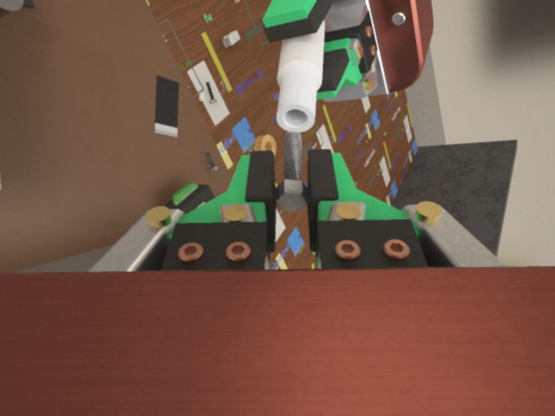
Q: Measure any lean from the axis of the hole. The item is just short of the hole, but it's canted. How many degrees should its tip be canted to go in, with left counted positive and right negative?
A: -3.0°
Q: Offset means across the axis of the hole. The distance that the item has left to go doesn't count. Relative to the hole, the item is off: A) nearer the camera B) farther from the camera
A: B
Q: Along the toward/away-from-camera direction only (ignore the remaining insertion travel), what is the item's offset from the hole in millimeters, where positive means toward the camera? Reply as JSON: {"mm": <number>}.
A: {"mm": -1.6}
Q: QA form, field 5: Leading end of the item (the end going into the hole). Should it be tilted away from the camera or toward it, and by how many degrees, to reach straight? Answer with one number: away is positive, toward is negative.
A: -7.1°
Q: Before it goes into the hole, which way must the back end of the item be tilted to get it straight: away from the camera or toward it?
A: The back end must be tilted 7.1° away from the camera.
